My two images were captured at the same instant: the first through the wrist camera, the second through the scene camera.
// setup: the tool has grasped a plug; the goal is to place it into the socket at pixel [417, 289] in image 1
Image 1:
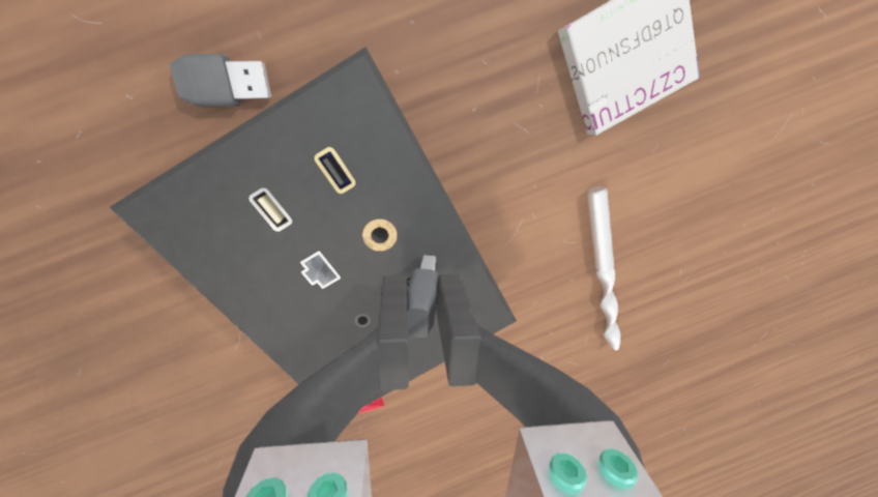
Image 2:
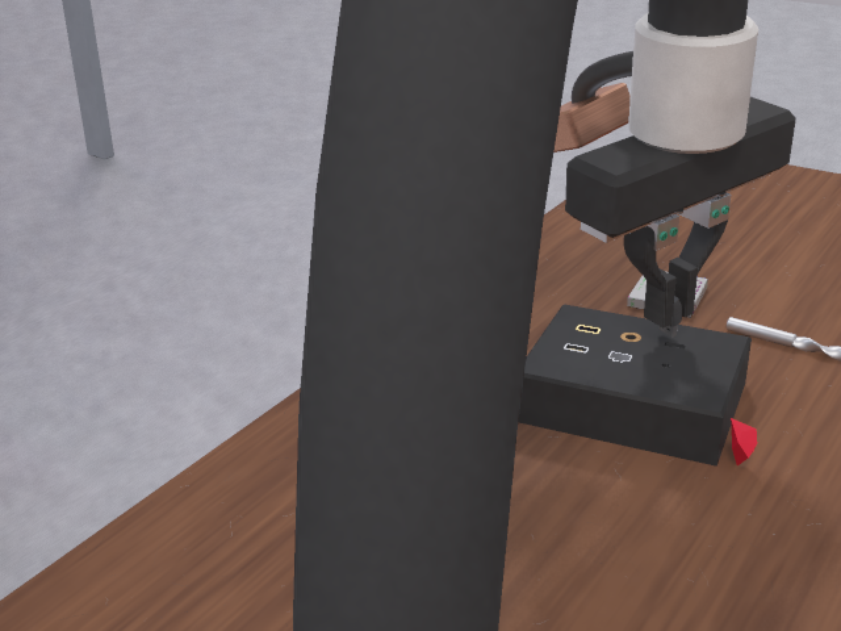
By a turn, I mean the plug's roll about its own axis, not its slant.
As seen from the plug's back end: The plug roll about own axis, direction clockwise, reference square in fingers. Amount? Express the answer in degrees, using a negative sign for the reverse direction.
-1
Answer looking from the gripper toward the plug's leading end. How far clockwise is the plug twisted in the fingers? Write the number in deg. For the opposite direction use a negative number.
-1
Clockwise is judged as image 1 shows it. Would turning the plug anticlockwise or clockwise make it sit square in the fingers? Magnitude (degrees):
Clockwise, 1 deg
